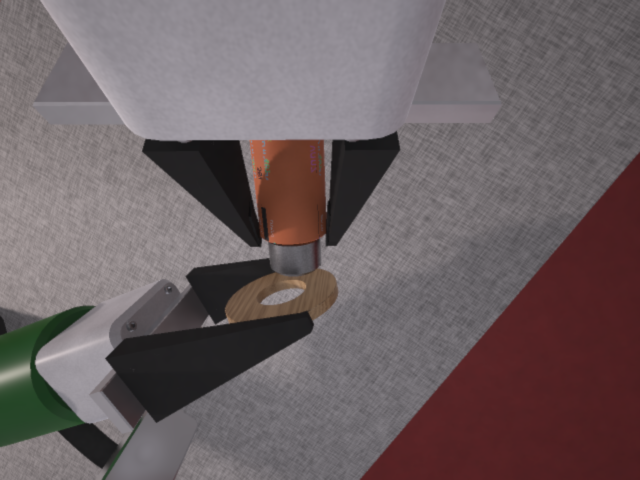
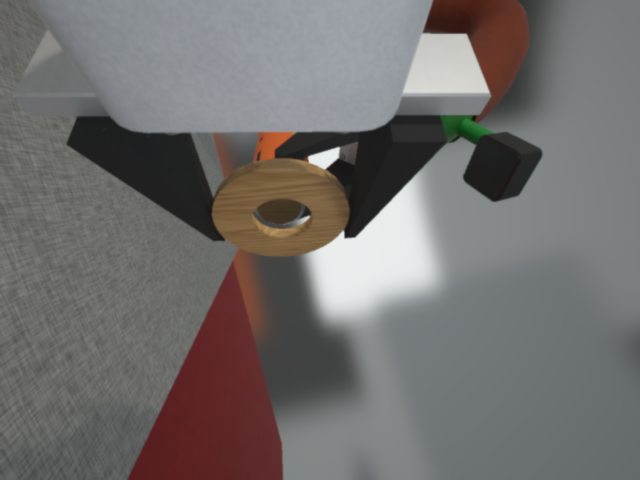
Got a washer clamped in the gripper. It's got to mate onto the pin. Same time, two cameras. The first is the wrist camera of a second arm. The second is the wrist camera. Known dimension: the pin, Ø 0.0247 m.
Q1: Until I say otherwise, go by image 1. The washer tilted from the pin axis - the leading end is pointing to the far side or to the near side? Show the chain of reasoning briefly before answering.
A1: Leading end at [281, 291]
10 mm back along its center line: [286, 309]
If it were straight, that would be at [282, 308]
The difference has a component of 0.7 px to the near side
At about 1.08 px/mm, that's 0.7 / 1.08 = 0.6 mm
Its rear end leans asin(0.6 / 10) = 3° that way, so its leading end points to the far side
=> Far side
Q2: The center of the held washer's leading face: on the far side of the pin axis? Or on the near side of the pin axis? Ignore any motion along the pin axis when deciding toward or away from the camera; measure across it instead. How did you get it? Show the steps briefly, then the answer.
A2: Image 1: leading end at [281, 291], pin at [296, 266]
Image 2: leading end at [282, 210], pin at [279, 207]
Let g be the gap along the axis, d the offset away from image 1's camera, and s the offset to the right in image 1
s ≈ -8.3 mm
In image 1 it looks 11.6 mm out along the axis: 0.91 g - 0.42 d - 0.01 s = 11.6
In image 2 it looks 1.5 mm across the axis (right is positive): -1.0 d - 0.07 s = 1.5
Solving: g = 12.2 mm, d = -0.9 mm
=> Near side
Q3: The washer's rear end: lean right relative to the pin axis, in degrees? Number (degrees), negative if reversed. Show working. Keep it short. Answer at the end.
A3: Leading end at [281, 291]
10 mm back along its center line: [286, 309]
If it were straight, that would be at [282, 308]
The difference has a component of 3.3 px right
At about 1.99 px/mm, that's 3.3 / 1.99 = 1.7 mm
Its rear end leans asin(1.7 / 10) = 10° that way, so its leading end points left
=> 10
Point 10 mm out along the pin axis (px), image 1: [297, 285]
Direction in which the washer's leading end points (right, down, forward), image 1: [-0.21, -0.93, -0.30]
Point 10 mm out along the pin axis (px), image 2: [278, 221]
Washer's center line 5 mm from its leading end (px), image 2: [282, 219]
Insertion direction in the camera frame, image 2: [-0.05, -0.70, 0.71]
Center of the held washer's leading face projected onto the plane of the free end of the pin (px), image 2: [283, 193]
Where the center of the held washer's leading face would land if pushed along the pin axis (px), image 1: [279, 269]
